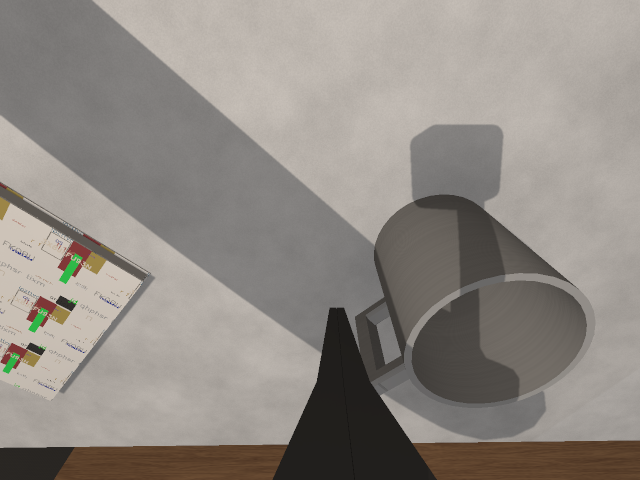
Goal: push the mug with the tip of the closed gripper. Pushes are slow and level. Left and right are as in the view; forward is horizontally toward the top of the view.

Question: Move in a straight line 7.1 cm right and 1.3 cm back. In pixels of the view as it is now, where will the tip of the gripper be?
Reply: (459, 331)

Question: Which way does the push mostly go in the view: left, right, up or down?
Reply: right

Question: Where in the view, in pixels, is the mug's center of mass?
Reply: (445, 287)

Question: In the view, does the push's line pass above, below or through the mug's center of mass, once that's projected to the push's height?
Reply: Below it

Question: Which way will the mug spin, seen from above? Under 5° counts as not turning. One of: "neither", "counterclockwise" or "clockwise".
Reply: counterclockwise

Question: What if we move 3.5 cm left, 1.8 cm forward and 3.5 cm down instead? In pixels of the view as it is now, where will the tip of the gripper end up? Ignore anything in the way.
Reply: (278, 254)

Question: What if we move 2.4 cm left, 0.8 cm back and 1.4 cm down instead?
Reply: (295, 309)

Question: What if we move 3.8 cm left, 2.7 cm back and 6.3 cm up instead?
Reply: (252, 466)

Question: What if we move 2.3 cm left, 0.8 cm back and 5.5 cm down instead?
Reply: (300, 271)
